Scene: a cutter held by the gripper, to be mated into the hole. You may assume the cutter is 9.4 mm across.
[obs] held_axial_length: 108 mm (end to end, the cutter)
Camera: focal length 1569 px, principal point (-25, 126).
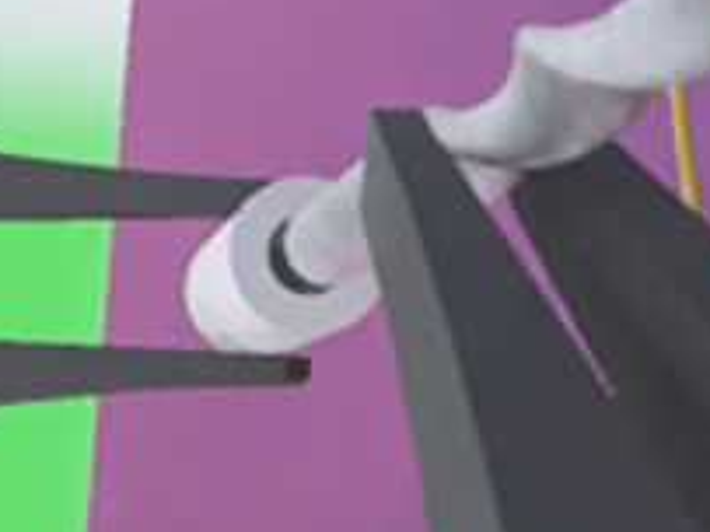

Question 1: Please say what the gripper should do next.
It's lined up and straight, so slide it straight in.
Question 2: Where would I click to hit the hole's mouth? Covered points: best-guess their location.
(308, 254)
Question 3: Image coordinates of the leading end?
(324, 245)
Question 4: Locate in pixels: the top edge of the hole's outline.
(306, 214)
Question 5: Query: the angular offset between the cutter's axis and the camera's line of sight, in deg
15°
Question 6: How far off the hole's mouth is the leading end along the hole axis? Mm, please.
Can't tell exactly when looking along the axis: about 5 to 25 mm. A side view would help.
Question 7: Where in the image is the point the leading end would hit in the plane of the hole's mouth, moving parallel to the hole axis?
(309, 255)
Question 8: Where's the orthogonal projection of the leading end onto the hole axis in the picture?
(323, 244)
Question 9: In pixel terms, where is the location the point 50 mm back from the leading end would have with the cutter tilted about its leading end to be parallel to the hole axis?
(457, 156)
